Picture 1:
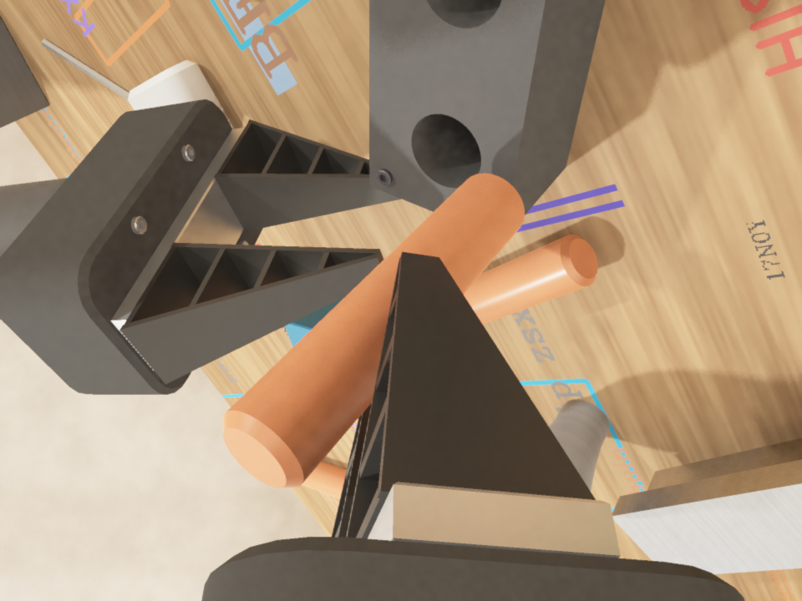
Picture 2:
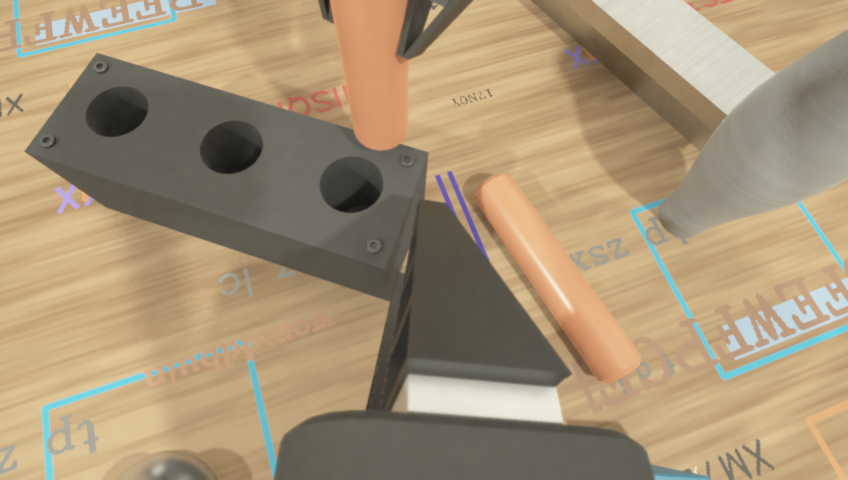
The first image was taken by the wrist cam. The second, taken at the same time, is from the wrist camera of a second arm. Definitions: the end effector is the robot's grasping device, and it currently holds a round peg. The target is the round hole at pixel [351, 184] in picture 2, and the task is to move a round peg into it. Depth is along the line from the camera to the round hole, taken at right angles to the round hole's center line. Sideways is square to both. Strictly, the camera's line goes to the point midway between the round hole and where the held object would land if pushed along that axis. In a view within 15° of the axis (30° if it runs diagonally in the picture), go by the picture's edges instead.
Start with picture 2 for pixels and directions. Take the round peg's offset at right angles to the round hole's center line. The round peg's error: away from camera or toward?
Away from the camera.

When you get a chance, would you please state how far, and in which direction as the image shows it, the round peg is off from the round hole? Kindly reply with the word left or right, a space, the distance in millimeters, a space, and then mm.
right 11.9 mm

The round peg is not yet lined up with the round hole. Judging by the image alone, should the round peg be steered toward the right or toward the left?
Toward the left

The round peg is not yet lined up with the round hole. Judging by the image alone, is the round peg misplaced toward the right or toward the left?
Toward the right
